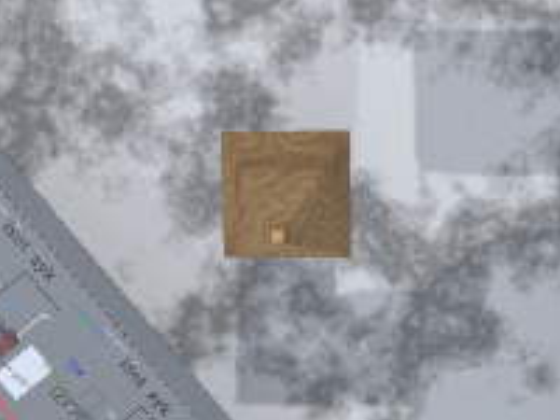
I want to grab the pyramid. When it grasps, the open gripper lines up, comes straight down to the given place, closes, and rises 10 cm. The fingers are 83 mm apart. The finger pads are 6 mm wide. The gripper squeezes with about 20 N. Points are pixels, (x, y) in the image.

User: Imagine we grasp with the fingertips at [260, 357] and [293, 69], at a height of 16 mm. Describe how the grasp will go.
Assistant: It's held firmly, and lifts cleanly.
